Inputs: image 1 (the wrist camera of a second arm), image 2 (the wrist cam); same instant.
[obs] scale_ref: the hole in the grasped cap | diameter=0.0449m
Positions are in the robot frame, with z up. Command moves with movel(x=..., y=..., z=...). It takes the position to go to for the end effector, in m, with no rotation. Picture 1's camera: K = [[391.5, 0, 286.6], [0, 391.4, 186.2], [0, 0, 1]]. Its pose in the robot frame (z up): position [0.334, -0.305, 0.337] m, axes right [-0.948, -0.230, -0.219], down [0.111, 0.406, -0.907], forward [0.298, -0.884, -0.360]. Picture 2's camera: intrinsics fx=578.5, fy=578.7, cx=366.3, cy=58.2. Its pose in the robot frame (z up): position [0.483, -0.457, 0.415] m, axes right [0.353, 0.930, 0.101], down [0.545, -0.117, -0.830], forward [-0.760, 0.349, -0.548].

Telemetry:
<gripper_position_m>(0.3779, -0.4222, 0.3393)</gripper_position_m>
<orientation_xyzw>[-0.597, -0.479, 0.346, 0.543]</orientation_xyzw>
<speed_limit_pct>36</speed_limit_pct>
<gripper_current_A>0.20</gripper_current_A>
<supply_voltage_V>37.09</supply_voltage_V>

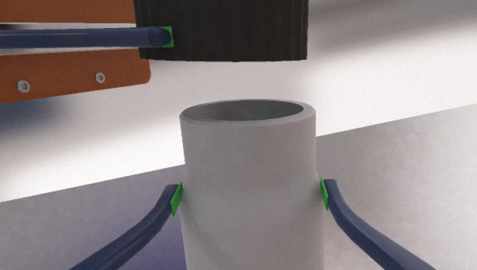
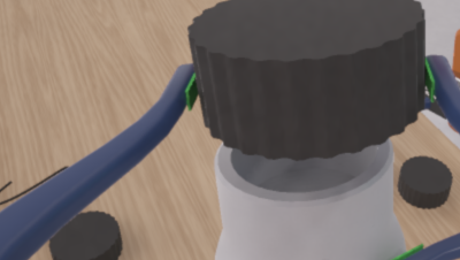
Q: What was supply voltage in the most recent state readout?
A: 37.09 V

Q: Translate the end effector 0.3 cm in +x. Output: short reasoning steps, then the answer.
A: Now at (0.3779, -0.4222, 0.3393)
Move by (0.0030, 0.0000, 0.0000)
x: 0.3779 + 0.0030 = 0.3809
y: -0.4222 + 0.0000 = -0.4222
z: 0.3393 + 0.0000 = 0.3393
So: movel(x=0.3809, y=-0.4222, z=0.3393)

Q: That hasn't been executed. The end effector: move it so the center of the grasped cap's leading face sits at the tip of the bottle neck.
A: movel(x=0.3754, y=-0.4234, z=0.3225)
